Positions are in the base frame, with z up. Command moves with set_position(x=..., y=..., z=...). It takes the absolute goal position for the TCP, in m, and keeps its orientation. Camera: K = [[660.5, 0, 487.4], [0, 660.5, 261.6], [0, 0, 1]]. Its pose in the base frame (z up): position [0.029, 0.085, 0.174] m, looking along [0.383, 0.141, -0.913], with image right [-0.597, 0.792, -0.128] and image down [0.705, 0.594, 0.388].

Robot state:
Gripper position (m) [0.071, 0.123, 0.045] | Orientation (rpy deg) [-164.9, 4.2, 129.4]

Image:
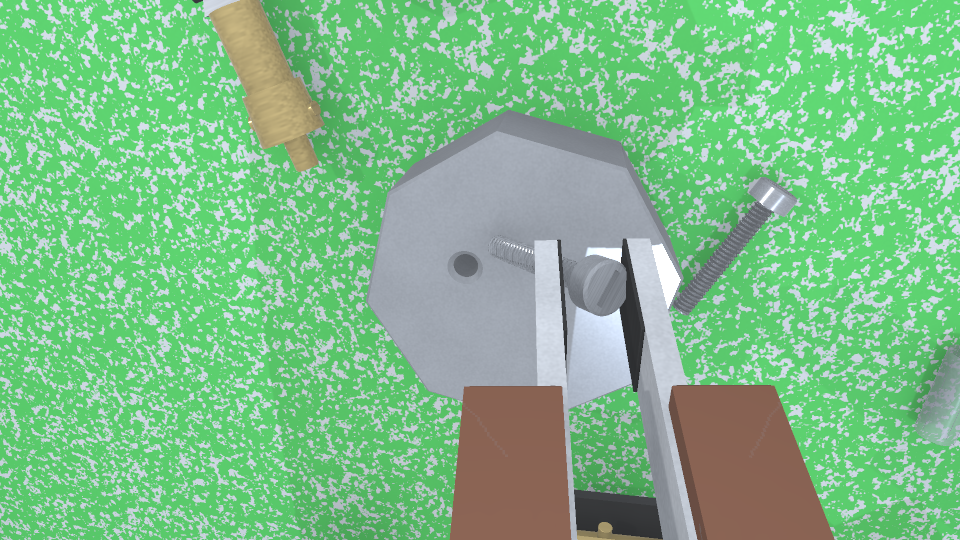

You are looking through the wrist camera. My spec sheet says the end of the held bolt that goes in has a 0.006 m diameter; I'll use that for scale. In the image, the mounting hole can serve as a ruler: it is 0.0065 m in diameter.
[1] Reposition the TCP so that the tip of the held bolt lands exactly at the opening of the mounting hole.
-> set_position(x=0.082, y=0.120, z=0.043)
